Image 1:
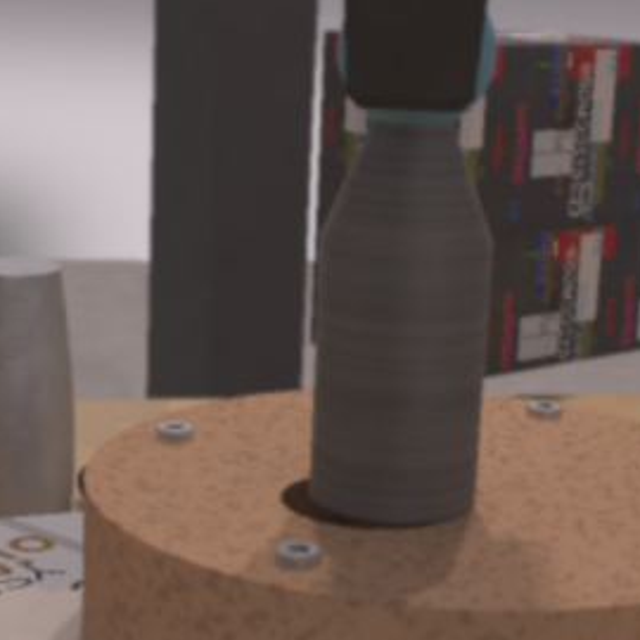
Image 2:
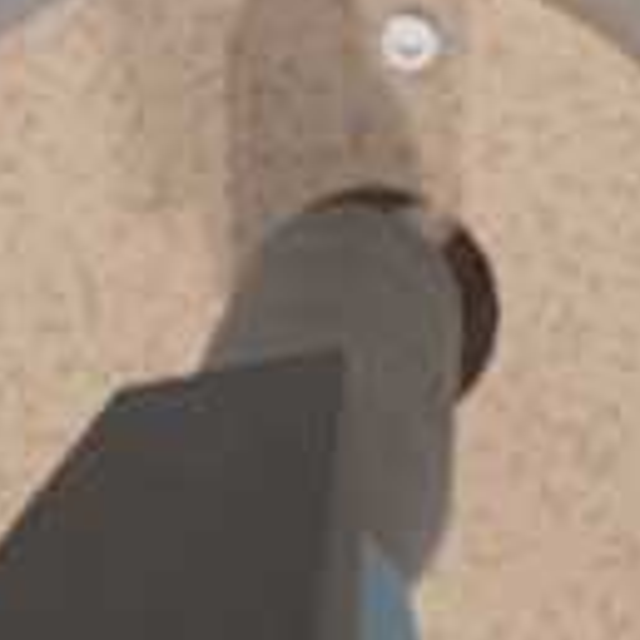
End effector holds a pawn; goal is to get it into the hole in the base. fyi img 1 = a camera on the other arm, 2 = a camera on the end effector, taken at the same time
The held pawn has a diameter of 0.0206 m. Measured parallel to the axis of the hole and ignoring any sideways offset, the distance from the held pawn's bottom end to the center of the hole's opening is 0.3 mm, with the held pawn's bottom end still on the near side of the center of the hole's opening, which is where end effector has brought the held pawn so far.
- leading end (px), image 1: [391, 499]
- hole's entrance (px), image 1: [370, 499]
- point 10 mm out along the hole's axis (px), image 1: [374, 422]
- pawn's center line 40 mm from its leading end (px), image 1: [409, 177]
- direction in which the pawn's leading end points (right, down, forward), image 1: [-0.04, 0.97, 0.25]
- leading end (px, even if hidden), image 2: [347, 316]
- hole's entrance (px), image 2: [375, 310]
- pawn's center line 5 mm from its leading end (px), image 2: [341, 337]
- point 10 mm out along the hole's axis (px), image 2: [367, 355]
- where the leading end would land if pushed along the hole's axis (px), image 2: [347, 315]
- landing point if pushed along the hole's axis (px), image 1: [391, 501]

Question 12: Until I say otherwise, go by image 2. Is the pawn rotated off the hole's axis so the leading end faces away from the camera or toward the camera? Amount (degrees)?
away, 1°

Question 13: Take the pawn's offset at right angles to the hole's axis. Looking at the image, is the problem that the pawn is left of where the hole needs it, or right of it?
It's left of it.

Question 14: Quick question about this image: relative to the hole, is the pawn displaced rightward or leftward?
It's displaced leftward.

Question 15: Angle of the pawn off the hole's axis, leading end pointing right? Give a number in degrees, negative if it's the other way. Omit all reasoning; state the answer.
0

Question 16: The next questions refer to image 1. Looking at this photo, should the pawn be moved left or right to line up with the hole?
It should be moved left.

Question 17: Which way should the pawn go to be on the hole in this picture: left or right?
left
